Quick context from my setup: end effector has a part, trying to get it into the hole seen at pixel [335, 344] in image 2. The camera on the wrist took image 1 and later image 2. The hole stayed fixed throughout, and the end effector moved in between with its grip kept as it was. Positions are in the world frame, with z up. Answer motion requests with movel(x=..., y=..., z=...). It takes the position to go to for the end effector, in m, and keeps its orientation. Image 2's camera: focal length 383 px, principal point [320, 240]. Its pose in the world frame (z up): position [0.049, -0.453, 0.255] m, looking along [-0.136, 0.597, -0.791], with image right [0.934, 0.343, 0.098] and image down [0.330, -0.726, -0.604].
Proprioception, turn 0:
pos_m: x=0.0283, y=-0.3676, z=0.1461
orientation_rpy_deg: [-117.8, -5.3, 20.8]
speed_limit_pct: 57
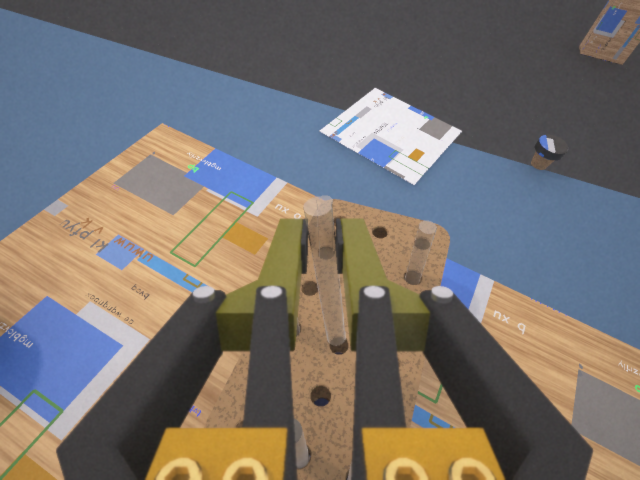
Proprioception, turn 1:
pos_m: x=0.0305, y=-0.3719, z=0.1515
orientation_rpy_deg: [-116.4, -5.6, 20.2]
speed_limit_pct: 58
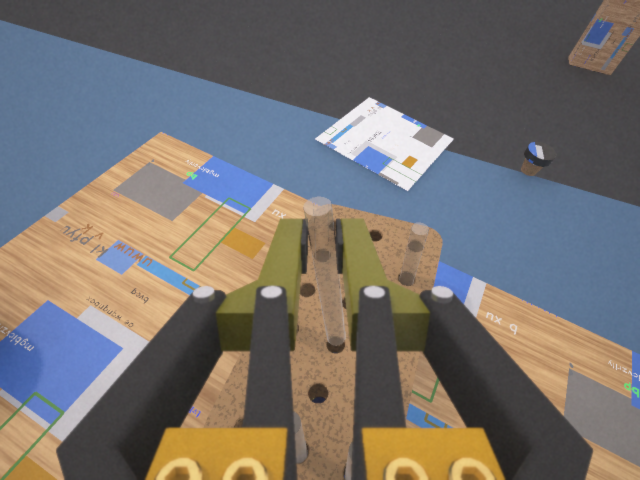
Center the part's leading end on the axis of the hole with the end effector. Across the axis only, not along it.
movel(x=0.0270, y=-0.3618, z=0.1511)
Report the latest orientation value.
[-116.4, -5.6, 20.2]
